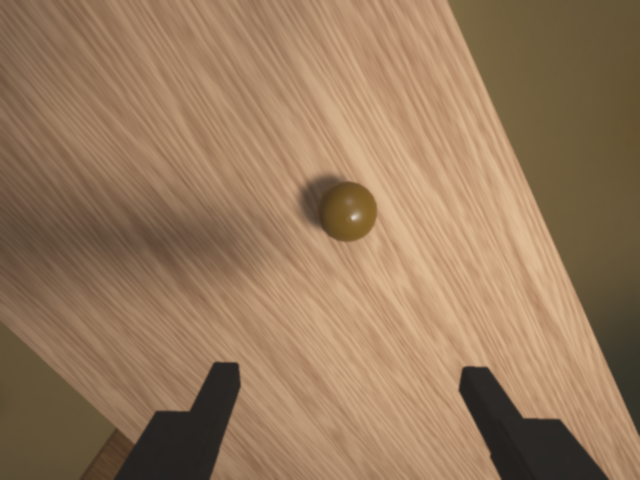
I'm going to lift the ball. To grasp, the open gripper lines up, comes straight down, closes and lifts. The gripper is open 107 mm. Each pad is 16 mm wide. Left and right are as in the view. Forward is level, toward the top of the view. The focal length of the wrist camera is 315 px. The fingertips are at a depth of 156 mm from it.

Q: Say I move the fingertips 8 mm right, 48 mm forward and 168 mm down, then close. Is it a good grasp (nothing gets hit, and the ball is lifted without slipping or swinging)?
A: Yes

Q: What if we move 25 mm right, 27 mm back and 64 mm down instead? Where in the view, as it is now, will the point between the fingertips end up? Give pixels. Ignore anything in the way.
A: (377, 341)

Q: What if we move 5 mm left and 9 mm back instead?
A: (339, 388)
